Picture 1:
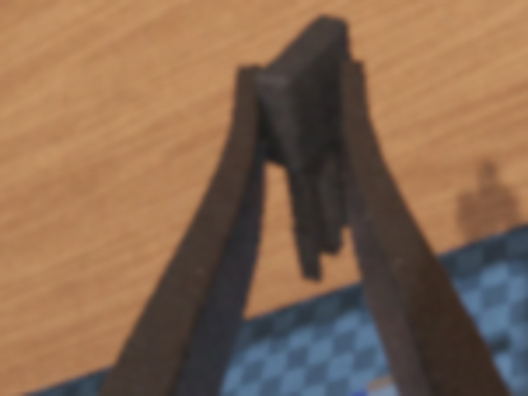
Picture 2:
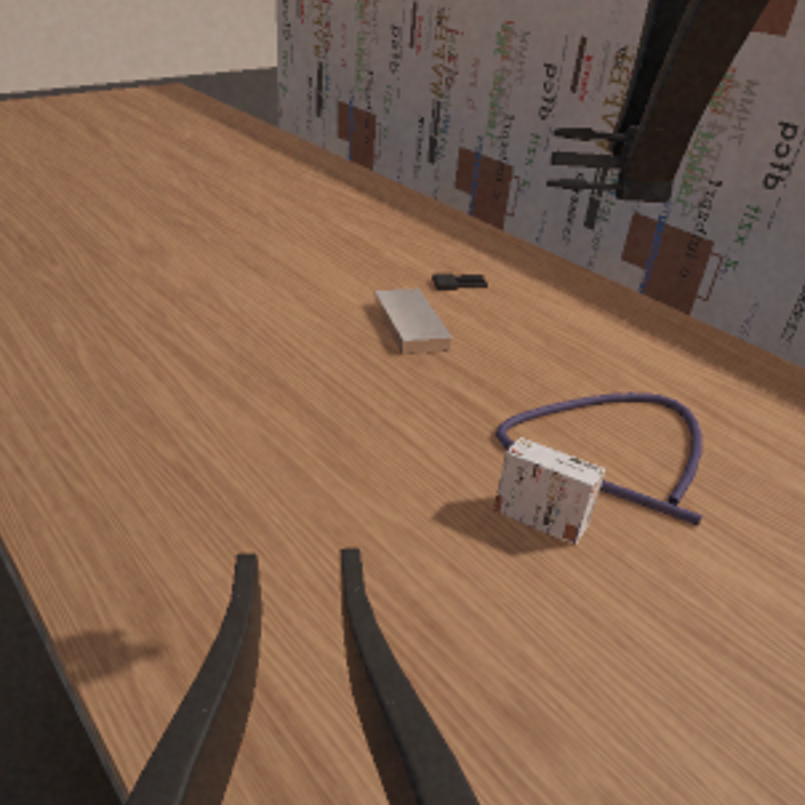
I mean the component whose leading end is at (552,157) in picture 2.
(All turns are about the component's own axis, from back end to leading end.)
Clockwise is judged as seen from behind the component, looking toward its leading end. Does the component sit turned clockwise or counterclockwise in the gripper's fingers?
Clockwise
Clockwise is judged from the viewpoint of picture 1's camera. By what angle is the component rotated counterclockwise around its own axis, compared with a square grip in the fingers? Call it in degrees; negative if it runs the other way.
-29
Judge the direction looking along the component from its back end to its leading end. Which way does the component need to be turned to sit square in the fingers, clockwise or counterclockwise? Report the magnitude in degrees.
29° counterclockwise
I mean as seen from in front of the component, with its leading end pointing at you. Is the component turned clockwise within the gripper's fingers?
No
